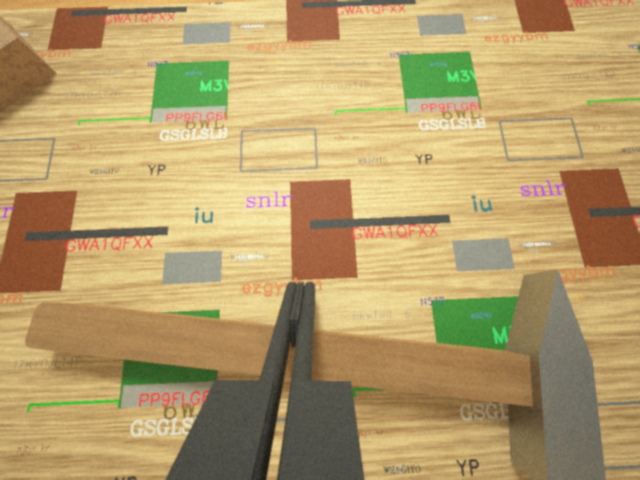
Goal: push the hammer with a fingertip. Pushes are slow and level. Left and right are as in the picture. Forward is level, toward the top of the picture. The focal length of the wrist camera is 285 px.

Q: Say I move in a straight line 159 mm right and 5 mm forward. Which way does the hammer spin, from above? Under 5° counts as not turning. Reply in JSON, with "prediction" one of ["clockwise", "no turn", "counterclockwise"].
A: {"prediction": "clockwise"}

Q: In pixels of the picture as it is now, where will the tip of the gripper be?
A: (607, 283)
